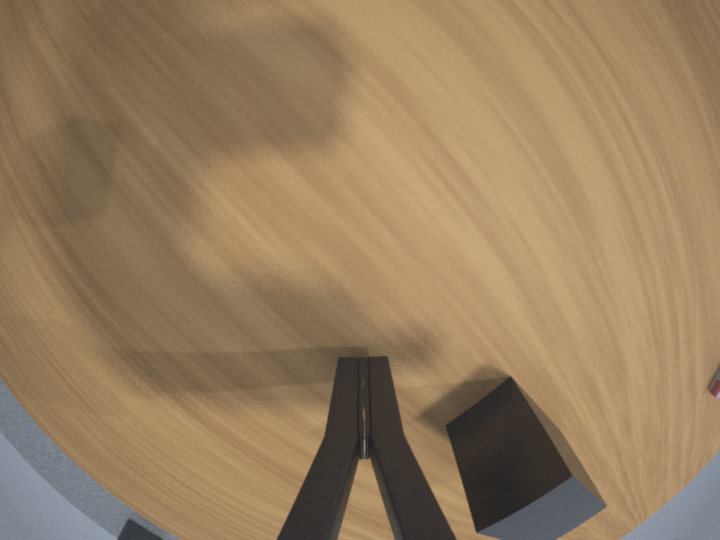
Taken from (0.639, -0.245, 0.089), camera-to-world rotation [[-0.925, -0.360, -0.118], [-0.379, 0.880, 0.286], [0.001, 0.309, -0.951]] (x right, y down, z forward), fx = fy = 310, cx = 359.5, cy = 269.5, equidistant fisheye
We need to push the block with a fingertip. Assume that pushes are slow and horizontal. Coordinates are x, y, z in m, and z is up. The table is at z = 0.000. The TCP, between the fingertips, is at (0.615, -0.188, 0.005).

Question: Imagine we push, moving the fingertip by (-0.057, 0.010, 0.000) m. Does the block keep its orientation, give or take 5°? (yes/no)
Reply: yes
